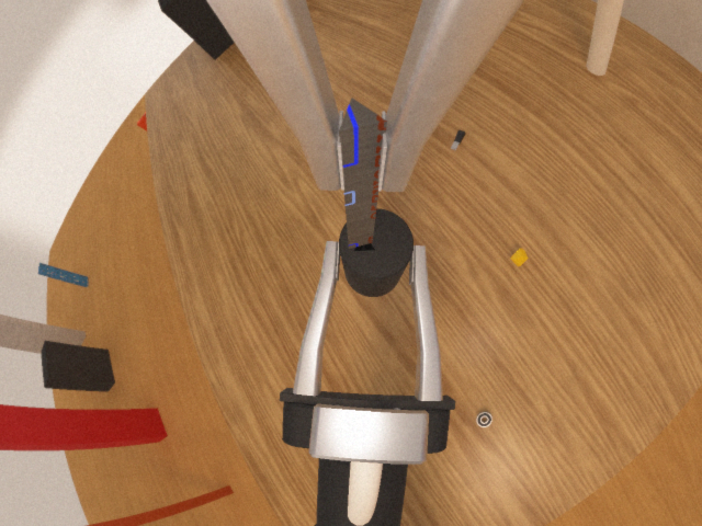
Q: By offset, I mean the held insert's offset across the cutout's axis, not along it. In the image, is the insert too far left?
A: Yes

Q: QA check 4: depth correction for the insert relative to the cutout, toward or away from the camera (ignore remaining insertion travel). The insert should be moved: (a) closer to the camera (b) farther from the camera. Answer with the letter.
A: b

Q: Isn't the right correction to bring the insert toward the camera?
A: No

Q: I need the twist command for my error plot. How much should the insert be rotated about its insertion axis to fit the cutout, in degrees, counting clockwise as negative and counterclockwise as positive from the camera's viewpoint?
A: -15°

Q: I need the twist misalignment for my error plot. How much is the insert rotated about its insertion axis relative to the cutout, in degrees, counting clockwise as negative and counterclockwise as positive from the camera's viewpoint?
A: 15°

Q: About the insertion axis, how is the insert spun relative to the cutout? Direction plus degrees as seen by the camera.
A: CCW 15°
